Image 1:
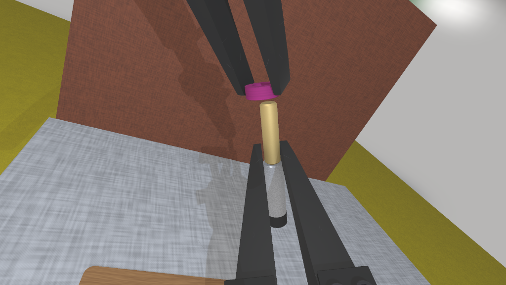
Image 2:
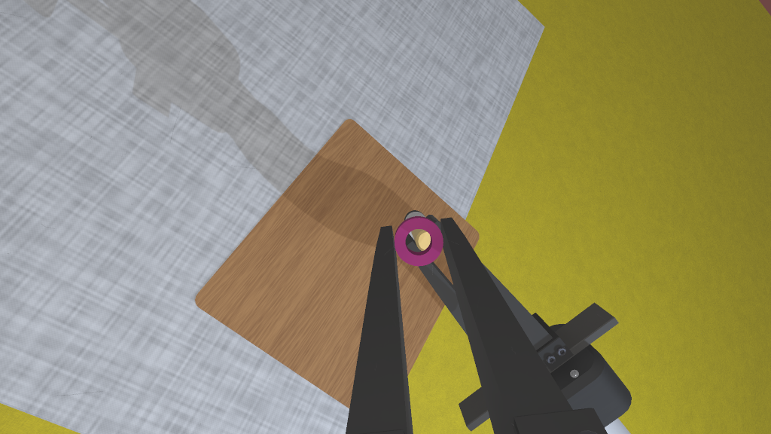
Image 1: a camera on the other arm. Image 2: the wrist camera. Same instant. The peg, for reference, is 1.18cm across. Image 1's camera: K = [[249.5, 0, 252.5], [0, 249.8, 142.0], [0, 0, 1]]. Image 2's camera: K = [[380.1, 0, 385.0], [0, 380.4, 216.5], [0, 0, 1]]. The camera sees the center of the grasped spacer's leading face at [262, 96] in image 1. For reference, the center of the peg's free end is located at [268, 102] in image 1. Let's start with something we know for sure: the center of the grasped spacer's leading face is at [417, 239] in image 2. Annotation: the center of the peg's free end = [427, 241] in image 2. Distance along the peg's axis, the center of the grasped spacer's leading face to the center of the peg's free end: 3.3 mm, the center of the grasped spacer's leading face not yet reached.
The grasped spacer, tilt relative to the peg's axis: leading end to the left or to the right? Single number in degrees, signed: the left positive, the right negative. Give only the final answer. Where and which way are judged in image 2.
-1.1
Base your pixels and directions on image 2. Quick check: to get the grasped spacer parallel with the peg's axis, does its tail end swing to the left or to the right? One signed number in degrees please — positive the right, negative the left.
1.1
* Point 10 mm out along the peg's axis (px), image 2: [429, 244]
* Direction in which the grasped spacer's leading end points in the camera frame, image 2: [0.03, -0.10, 0.99]
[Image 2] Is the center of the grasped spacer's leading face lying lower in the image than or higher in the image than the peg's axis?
Higher
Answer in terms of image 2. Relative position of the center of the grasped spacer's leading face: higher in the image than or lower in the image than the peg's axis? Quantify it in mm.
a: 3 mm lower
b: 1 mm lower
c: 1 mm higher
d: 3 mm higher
c
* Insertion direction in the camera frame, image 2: [0.01, -0.09, 1.00]
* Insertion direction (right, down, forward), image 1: [0.10, 0.93, 0.36]
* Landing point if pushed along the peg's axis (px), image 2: [417, 238]
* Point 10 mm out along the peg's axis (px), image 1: [267, 87]
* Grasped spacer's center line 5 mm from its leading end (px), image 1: [262, 89]
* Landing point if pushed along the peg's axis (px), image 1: [263, 101]
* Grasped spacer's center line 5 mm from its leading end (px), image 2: [418, 241]
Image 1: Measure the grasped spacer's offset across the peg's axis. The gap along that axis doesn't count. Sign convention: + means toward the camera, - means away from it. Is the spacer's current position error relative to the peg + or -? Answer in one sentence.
The error is -.
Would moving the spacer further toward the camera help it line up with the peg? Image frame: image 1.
Yes
